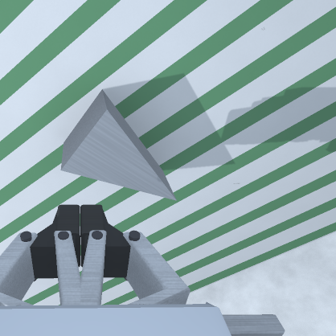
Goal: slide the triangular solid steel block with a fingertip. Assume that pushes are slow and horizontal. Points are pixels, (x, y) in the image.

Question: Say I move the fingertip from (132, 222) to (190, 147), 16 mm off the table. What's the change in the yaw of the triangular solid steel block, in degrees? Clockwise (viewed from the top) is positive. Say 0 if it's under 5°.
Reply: -52
